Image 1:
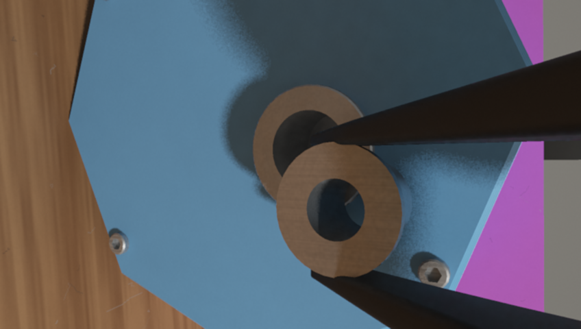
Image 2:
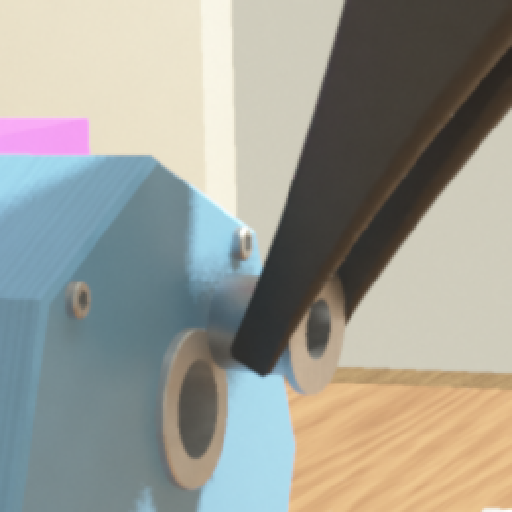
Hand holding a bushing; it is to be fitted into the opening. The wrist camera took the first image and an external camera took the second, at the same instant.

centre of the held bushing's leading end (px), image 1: [369, 201]
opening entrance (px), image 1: [308, 150]
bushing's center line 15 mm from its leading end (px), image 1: [342, 208]
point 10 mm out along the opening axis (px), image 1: [288, 152]
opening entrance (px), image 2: [198, 409]
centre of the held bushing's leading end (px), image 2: [228, 321]
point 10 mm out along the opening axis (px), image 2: [247, 411]
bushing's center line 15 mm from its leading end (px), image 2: [300, 327]
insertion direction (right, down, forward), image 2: [-0.89, -0.06, 0.44]
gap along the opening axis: 1.9 mm
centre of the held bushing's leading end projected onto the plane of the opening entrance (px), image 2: [219, 320]
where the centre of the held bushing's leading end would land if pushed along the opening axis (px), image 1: [372, 200]

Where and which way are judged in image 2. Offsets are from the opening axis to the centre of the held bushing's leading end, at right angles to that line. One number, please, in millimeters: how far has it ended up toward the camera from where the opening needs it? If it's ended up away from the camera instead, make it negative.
-8.4 mm

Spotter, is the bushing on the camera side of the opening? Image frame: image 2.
No

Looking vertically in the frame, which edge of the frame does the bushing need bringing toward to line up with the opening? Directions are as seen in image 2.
The bottom edge

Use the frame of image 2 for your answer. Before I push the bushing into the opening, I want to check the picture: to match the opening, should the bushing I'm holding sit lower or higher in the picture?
lower

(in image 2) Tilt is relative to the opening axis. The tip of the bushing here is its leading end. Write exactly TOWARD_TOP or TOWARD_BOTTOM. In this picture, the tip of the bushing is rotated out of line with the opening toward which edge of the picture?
TOWARD_TOP

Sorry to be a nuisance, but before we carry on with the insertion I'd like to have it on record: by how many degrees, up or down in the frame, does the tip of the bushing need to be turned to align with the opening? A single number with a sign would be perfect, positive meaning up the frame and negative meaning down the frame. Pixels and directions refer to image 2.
-3°

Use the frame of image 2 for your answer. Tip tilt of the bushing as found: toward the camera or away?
As found, the tip is tilted 3° away from the camera.

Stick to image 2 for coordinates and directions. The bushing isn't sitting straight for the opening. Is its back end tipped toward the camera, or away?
Toward

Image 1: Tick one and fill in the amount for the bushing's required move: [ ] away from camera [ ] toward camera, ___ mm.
Away from camera, 12.3 mm

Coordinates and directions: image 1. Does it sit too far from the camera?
No.
